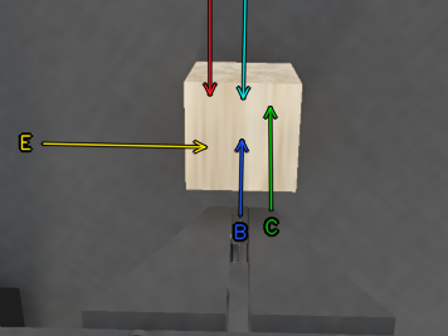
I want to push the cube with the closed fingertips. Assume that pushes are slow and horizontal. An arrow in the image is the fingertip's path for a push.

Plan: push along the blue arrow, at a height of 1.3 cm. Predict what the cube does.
It slides along with almost no turn.
